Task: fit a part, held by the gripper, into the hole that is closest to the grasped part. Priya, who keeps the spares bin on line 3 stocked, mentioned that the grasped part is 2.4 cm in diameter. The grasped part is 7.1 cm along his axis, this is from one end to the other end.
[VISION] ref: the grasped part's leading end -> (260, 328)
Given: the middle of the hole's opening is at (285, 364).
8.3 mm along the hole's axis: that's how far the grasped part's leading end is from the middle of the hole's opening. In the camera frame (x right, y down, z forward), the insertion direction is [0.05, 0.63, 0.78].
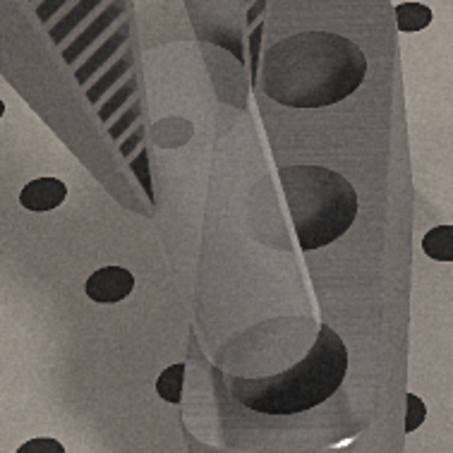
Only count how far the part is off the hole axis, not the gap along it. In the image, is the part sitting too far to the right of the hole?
No
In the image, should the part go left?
No
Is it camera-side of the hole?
No.
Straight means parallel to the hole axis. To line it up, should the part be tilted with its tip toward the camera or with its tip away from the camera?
Tilt it 5° with its tip toward the camera.
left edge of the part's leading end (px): (206, 341)
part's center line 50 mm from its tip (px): (204, 172)
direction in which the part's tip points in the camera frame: [0.11, 0.54, 0.83]
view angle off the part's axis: 35 degrees
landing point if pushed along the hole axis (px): (265, 354)
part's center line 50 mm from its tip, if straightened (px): (224, 148)
